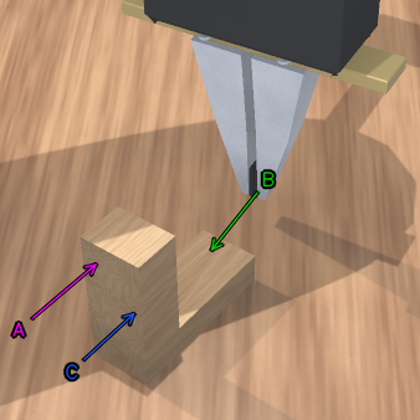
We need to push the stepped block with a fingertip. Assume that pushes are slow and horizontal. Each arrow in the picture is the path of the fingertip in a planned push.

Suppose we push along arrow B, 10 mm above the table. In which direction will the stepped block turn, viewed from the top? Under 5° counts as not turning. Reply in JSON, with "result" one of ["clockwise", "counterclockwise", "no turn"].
{"result": "no turn"}
